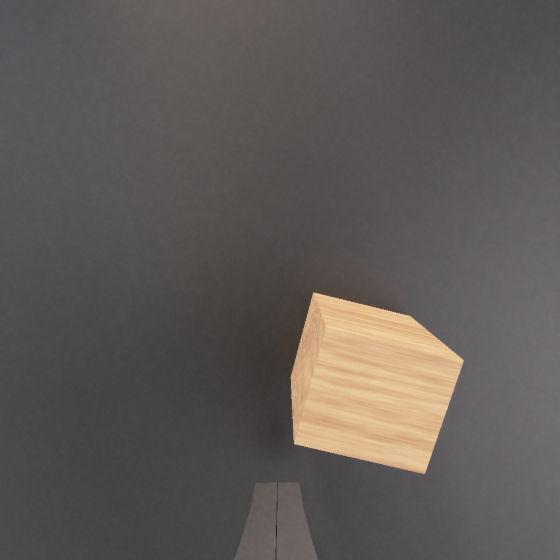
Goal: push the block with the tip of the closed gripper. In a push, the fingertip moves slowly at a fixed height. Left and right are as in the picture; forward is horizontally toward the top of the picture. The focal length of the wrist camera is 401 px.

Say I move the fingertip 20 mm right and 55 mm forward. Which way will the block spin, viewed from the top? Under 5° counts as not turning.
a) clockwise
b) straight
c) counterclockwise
a
